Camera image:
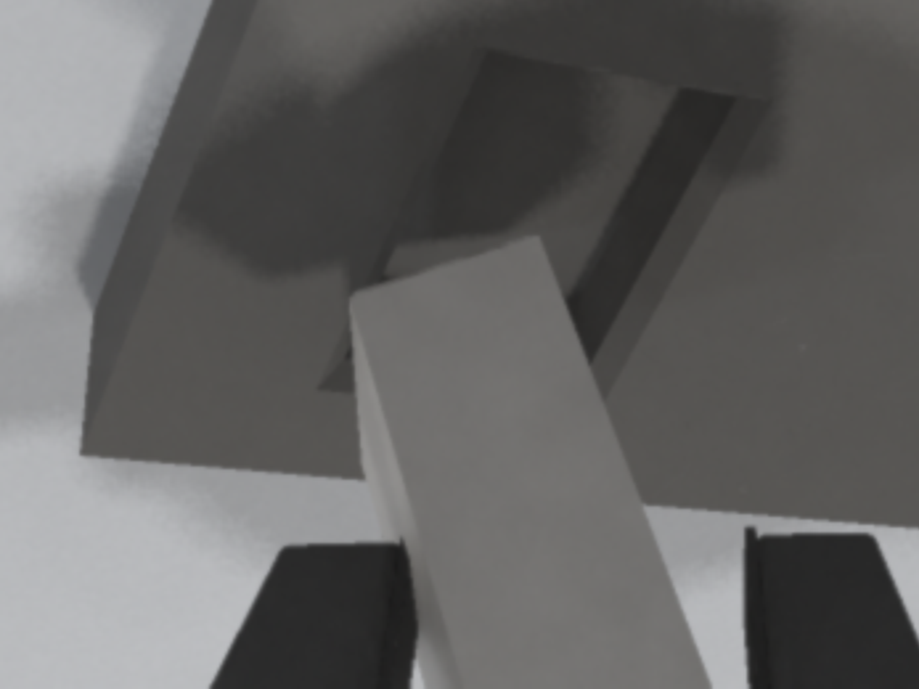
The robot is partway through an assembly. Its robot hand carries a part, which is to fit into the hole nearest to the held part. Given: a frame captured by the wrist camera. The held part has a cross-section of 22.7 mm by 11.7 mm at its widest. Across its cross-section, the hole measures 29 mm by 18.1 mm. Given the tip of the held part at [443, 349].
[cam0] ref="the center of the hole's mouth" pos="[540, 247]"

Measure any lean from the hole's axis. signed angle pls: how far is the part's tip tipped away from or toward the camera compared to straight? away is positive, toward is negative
-14°
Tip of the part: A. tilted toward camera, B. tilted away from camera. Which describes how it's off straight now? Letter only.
A
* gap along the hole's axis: 7 mm
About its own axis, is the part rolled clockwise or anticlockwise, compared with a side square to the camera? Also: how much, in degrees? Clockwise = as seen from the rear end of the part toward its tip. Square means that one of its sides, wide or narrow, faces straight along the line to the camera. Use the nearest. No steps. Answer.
8 deg clockwise
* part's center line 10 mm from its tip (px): [492, 498]
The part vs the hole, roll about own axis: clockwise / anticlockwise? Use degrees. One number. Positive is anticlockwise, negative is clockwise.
+22
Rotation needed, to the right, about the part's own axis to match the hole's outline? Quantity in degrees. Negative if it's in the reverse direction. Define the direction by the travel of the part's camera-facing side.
+22
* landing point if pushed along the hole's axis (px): [434, 263]
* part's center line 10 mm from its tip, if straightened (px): [459, 487]
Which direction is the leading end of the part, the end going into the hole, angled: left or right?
left
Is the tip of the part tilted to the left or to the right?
The tip is tilted to the left.
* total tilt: 17 deg
